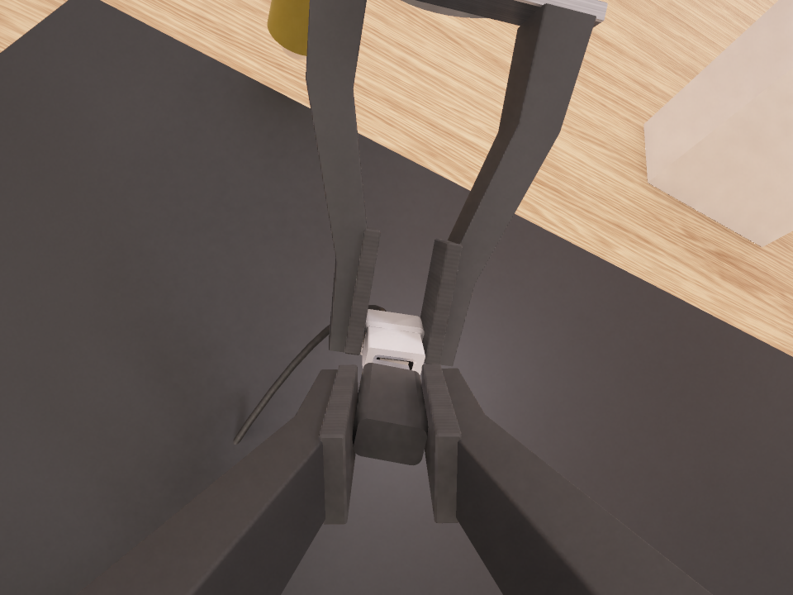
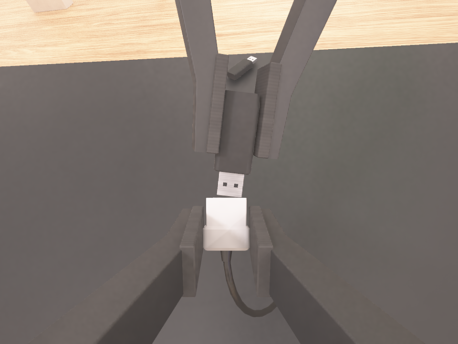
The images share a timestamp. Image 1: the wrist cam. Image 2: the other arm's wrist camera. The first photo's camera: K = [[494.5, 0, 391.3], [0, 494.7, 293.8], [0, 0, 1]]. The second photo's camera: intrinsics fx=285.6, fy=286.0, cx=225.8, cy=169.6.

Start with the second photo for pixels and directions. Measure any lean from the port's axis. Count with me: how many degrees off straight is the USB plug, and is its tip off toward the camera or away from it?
15 degrees, away from the camera.

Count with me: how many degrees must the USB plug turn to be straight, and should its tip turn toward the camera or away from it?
15 degrees, toward the camera.

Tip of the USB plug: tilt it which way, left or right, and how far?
7° to the right

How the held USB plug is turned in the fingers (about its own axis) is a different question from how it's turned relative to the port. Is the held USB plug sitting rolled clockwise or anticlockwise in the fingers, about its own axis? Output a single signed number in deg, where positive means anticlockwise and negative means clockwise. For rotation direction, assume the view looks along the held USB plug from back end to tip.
-12
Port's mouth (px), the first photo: [393, 365]
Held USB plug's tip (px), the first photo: [389, 368]
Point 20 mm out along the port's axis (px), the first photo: [398, 405]
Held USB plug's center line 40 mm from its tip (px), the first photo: [390, 424]
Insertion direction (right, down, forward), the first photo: [-0.07, -0.46, 0.89]
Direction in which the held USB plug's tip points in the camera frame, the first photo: [-0.01, -0.20, 0.98]
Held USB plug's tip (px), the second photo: [229, 195]
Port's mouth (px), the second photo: [226, 197]
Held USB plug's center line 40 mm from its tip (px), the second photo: [239, 112]
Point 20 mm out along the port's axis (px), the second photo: [226, 157]
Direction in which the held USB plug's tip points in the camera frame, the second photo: [-0.11, 0.98, 0.18]
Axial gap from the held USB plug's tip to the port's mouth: 1.3 mm
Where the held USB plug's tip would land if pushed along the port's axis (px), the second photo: [229, 197]
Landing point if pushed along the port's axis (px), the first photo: [389, 365]
